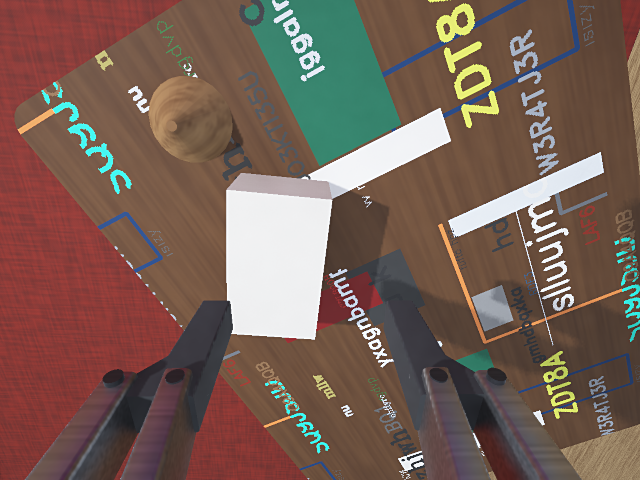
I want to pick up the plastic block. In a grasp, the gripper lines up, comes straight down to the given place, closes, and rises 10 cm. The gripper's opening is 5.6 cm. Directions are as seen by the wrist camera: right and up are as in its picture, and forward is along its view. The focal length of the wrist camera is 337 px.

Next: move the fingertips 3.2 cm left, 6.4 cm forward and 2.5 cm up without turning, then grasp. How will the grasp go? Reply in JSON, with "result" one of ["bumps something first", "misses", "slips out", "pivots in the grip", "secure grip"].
{"result": "bumps something first"}
